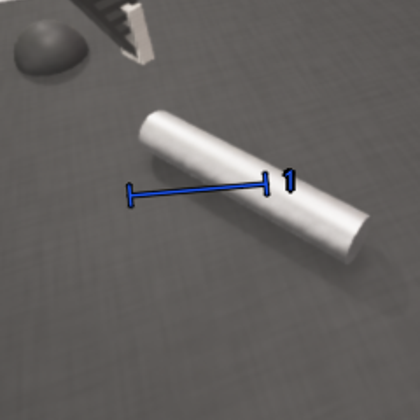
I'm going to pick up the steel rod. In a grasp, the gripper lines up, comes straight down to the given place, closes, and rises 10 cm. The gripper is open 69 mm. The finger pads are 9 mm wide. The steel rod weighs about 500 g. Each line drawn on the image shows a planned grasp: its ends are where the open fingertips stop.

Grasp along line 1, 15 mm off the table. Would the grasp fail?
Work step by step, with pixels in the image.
Open fingertips: [130, 195] and [266, 183]
Way in: a finger hits the steel rod at [266, 175].
Answer: Yes
